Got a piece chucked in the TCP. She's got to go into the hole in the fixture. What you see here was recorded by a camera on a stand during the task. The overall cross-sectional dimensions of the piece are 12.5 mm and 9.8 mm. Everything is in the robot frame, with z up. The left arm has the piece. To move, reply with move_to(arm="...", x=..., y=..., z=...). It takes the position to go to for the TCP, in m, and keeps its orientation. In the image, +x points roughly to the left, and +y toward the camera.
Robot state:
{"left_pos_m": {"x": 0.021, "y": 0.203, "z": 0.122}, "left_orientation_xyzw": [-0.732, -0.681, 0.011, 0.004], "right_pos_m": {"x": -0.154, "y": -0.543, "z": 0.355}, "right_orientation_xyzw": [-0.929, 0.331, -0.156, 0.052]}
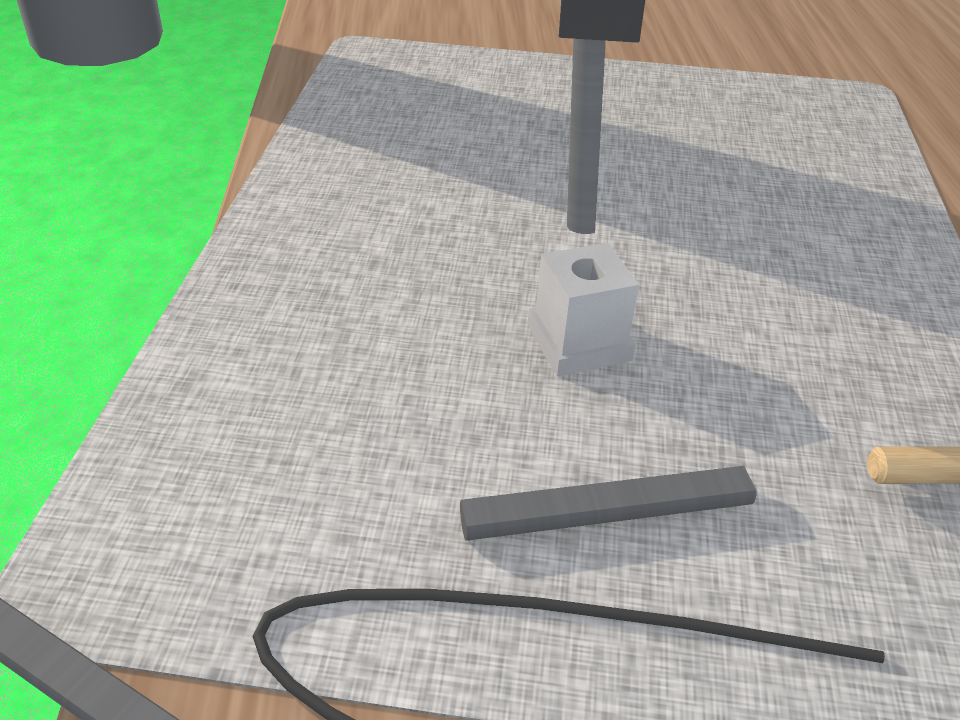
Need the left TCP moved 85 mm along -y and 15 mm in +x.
move_to(arm="left", x=0.036, y=0.118, z=0.122)
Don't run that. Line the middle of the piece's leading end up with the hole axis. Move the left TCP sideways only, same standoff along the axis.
move_to(arm="left", x=0.017, y=0.203, z=0.122)
